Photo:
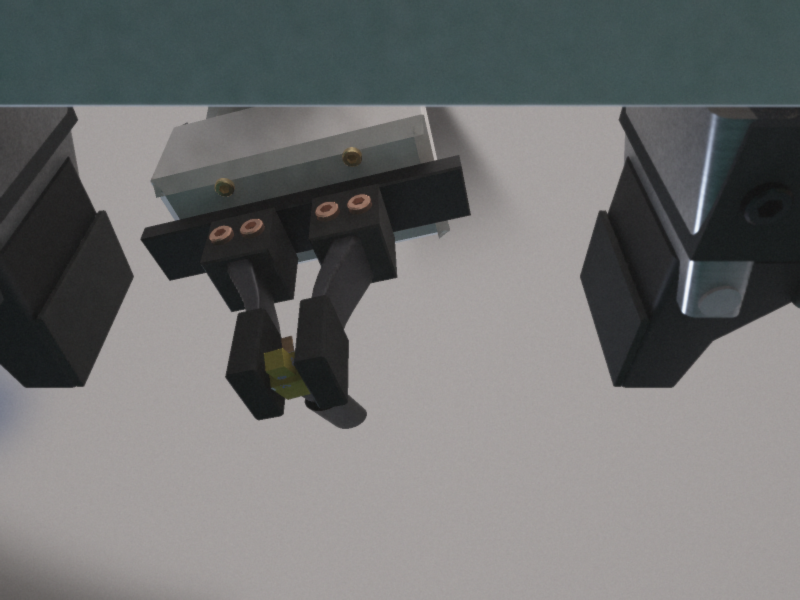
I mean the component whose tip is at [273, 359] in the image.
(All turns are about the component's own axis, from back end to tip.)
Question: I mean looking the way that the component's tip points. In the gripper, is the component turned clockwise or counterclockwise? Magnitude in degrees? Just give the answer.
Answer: Clockwise, 5 deg

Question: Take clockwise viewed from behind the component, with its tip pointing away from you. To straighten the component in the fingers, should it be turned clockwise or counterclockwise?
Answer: Counterclockwise

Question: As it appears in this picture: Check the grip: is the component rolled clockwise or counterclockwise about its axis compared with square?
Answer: Counterclockwise
